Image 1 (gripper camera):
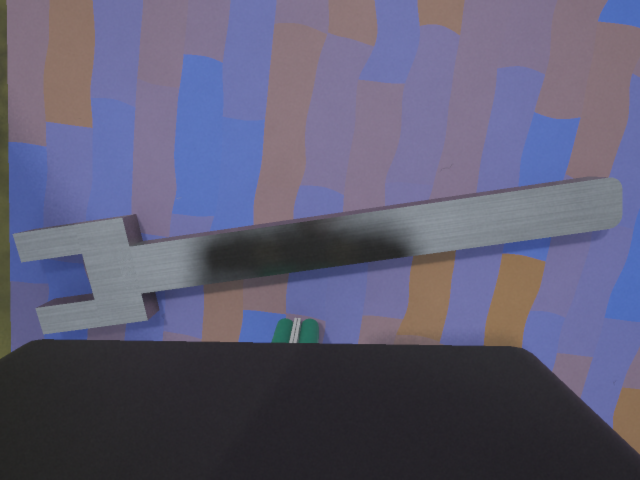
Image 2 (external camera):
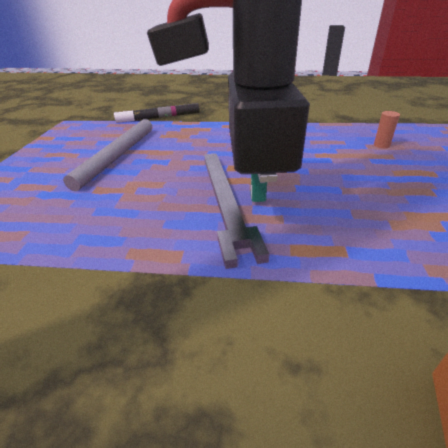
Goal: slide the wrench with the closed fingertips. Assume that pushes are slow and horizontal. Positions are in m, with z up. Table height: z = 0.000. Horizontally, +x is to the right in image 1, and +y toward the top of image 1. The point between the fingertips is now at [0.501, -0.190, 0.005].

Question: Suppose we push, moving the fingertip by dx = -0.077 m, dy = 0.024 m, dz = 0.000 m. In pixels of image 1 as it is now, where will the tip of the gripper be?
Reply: [68, 268]

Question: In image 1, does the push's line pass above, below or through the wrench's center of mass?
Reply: Below it

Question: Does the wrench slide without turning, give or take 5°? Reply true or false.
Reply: false

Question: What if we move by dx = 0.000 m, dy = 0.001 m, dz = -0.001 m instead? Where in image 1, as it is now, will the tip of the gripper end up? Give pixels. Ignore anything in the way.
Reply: [298, 334]
